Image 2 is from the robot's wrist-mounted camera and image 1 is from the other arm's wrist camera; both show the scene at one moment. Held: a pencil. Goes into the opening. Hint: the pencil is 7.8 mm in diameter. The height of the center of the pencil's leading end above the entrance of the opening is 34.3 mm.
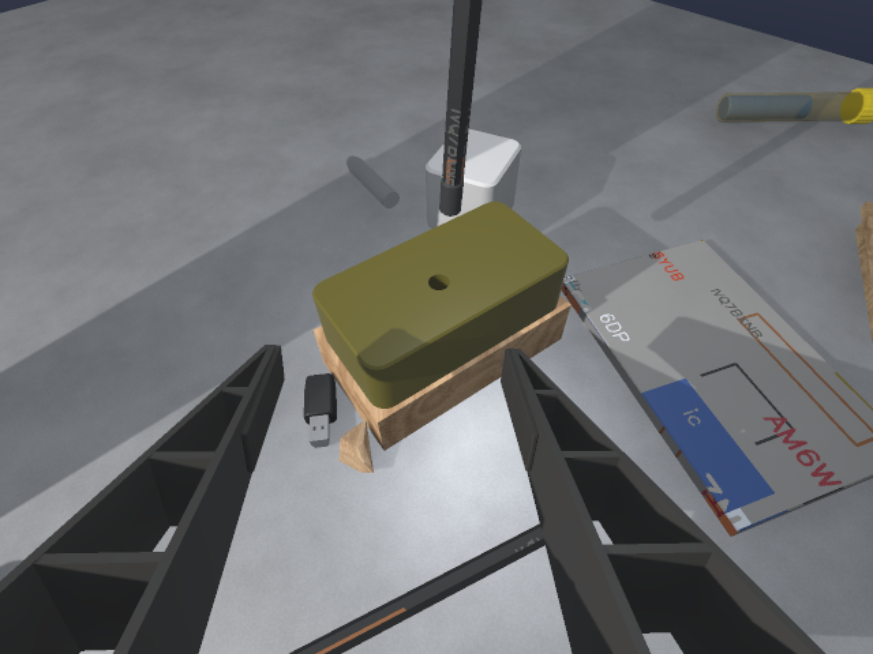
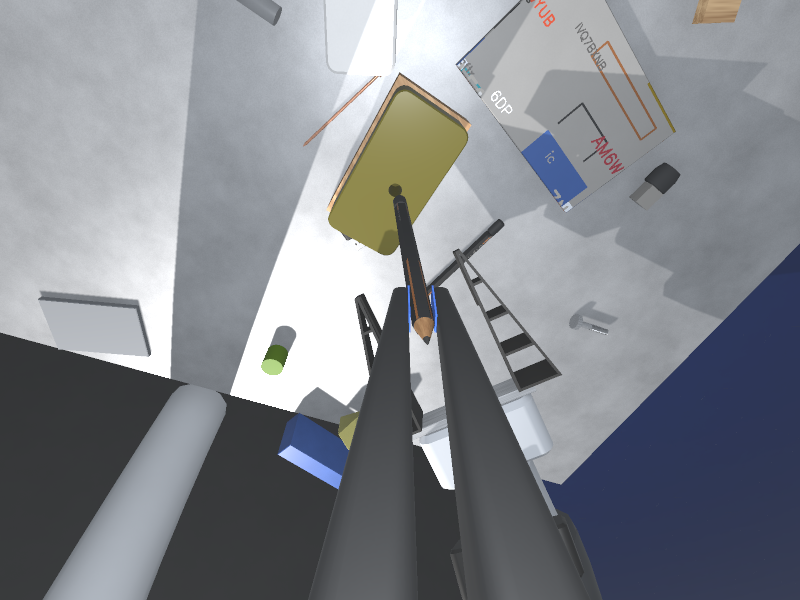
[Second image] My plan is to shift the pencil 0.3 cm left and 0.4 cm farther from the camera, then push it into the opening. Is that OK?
Not yet. Tilt the pencil's tail end 4 degrees left, pivoting on its leading end. Then make that move, and push it straight in.
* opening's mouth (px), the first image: (439, 282)
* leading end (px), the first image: (449, 211)
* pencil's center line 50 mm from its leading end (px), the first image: (461, 71)
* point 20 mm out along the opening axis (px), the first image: (438, 245)
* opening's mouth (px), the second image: (395, 190)
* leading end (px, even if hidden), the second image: (399, 201)
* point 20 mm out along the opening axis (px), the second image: (394, 200)
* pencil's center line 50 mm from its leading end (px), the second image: (405, 233)
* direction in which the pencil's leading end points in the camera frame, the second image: [-0.06, -0.52, 0.85]
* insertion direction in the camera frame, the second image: [0.00, -0.53, 0.85]
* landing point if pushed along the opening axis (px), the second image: (399, 184)
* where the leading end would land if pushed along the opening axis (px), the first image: (449, 277)
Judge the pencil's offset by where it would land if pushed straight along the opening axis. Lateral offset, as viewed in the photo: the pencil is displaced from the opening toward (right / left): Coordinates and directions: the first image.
Right
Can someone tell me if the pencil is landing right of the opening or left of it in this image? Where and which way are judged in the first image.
It's landing right of it.
